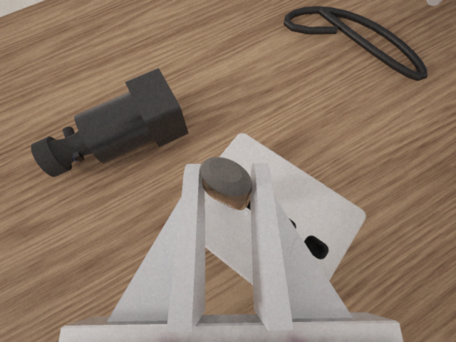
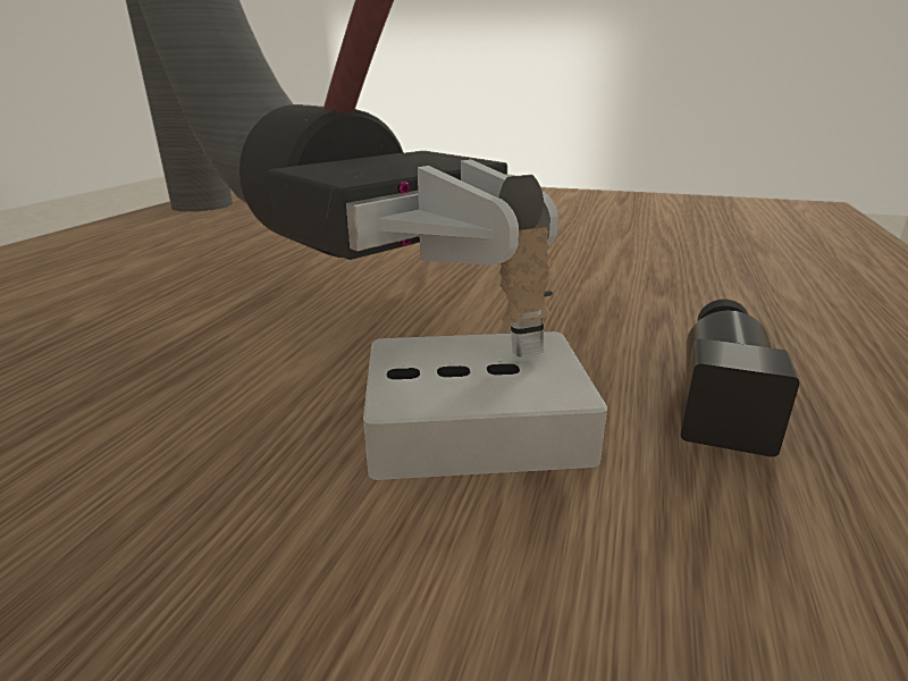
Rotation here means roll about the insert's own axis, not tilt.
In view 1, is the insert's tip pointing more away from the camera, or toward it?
away

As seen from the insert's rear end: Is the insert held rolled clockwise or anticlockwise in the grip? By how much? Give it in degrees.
clockwise, 26 degrees

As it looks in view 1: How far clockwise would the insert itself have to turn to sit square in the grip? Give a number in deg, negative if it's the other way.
-26
